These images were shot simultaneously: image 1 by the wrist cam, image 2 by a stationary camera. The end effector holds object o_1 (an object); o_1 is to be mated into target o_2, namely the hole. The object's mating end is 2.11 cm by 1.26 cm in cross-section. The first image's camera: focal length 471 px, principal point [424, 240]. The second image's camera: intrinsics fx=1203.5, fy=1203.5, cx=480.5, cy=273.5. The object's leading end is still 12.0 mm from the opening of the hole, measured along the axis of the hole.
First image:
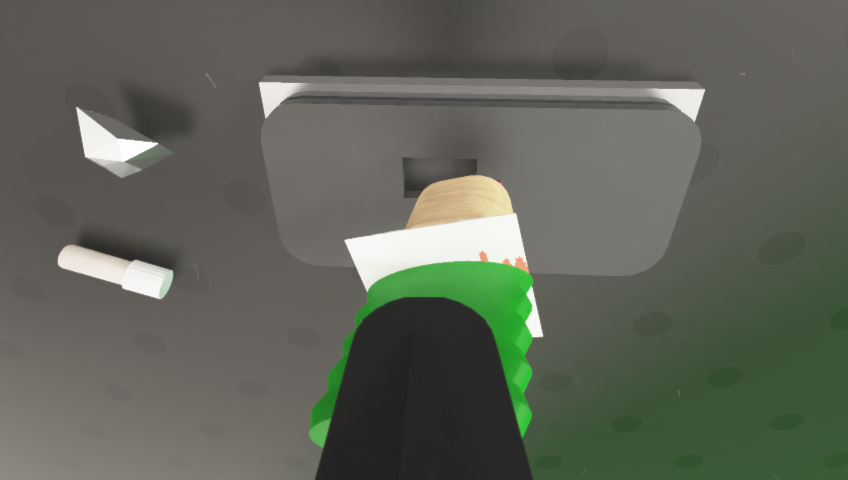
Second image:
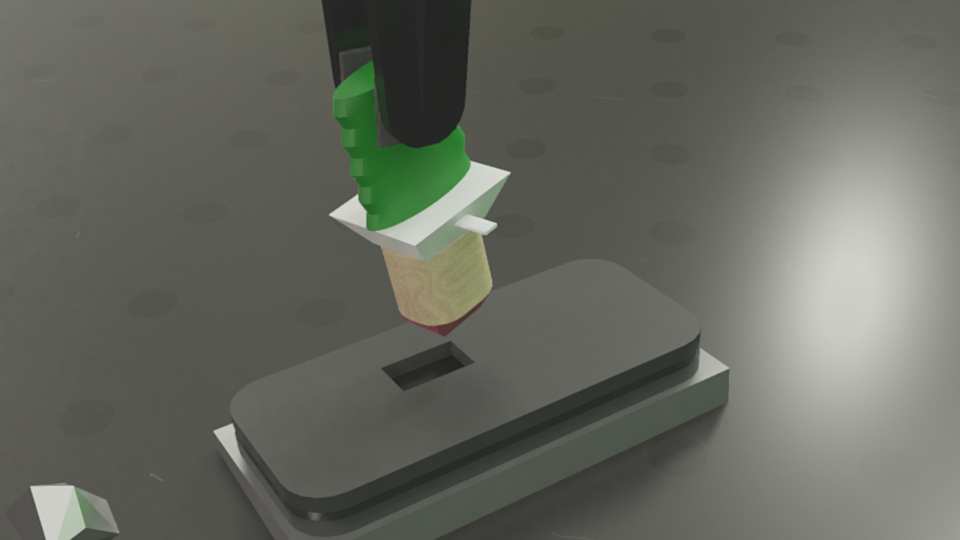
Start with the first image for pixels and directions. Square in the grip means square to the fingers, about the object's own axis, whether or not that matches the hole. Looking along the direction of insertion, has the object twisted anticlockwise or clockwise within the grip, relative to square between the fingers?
anticlockwise
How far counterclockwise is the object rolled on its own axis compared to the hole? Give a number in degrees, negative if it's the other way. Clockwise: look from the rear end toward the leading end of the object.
+17
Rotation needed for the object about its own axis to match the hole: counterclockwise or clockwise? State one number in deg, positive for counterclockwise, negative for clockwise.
-17
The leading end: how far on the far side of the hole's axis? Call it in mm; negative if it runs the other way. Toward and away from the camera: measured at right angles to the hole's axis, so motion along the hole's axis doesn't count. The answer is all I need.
+0.5
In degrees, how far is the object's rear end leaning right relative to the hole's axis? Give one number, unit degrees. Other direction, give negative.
-8
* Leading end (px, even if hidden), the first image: [468, 200]
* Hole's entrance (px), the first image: [439, 179]
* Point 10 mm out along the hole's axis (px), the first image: [438, 195]
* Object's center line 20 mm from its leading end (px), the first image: [457, 240]
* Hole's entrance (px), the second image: [427, 365]
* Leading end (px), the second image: [451, 317]
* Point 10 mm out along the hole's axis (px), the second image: [424, 333]
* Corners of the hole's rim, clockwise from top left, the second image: [380, 368], [450, 340], [475, 362], [403, 391]
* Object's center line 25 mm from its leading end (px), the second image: [431, 238]
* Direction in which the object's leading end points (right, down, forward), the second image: [0.19, 0.80, 0.57]
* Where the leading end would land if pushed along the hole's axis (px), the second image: [455, 355]
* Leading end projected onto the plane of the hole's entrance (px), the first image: [467, 180]
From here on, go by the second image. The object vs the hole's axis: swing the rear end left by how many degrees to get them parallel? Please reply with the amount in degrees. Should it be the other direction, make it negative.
-7
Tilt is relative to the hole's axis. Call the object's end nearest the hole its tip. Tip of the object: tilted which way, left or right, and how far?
7° to the right
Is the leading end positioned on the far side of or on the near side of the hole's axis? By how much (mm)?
3.3 mm to the far side
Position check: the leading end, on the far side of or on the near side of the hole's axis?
Far side
